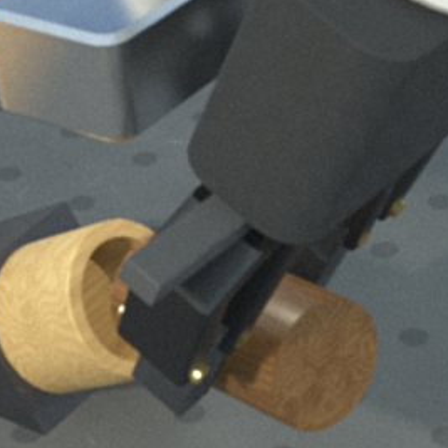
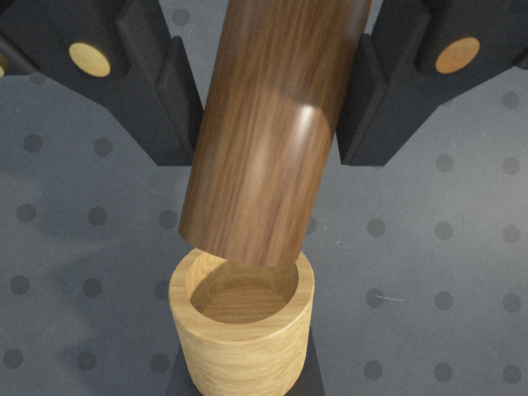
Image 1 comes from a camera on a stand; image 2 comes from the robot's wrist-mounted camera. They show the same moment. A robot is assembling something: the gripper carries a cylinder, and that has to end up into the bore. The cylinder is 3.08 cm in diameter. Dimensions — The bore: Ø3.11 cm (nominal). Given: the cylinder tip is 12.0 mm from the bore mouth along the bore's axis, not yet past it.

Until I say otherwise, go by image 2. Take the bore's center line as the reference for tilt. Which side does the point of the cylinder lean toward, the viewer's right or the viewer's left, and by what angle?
The viewer's left, 18°
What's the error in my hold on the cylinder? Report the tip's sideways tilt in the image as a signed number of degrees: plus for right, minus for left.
-18°
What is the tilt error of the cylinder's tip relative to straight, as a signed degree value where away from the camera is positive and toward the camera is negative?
-18°
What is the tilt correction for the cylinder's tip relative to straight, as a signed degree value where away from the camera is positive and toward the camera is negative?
+18°
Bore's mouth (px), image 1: (130, 298)
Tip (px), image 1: (162, 291)
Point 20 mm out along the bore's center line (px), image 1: (185, 285)
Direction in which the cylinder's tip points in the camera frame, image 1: [-0.63, -0.37, 0.69]
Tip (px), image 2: (240, 237)
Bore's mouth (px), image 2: (242, 272)
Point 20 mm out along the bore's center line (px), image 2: (238, 211)
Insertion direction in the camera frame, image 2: [0.01, 0.89, 0.47]
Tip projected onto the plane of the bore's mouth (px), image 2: (242, 272)
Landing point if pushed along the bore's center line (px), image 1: (130, 299)
